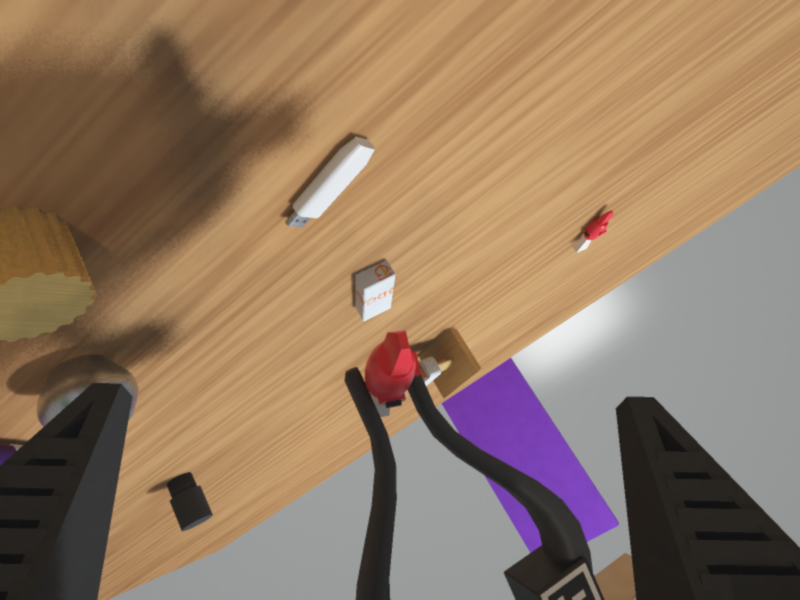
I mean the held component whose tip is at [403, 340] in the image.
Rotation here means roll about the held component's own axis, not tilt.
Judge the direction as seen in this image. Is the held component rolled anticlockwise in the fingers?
no

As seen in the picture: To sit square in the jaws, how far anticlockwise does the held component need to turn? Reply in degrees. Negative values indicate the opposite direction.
18
